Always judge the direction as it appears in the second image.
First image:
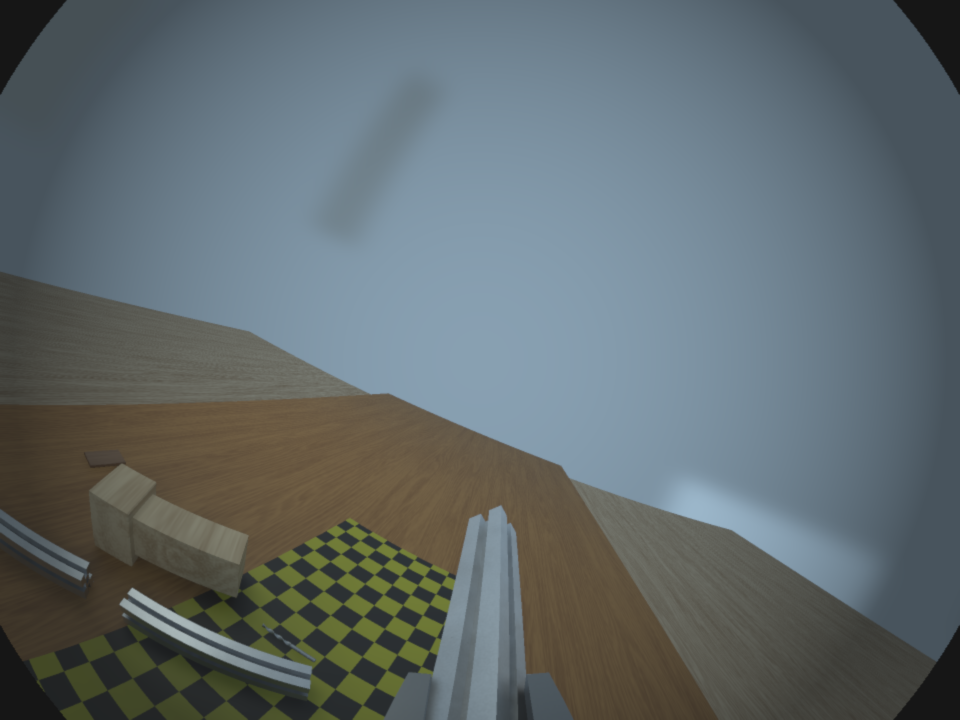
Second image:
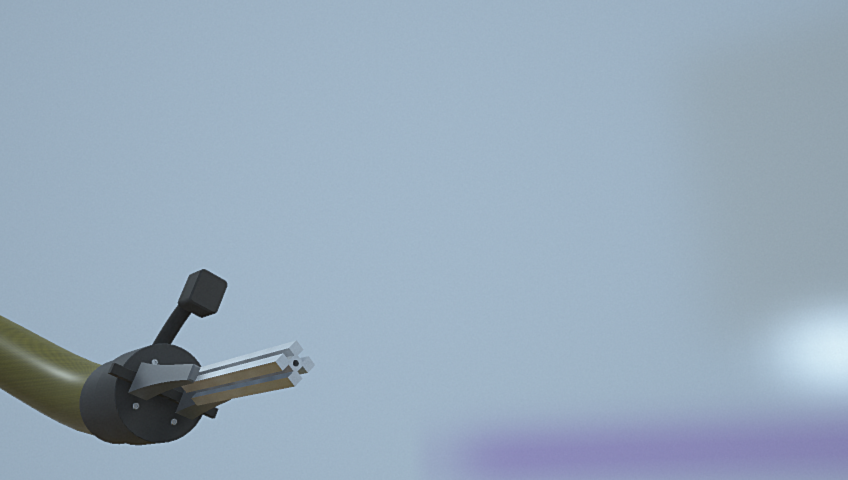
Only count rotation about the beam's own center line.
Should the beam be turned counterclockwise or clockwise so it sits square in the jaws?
Counterclockwise

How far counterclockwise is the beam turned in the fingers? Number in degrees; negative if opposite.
-26.4

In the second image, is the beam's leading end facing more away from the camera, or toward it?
Toward

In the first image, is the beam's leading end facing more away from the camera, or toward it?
Away
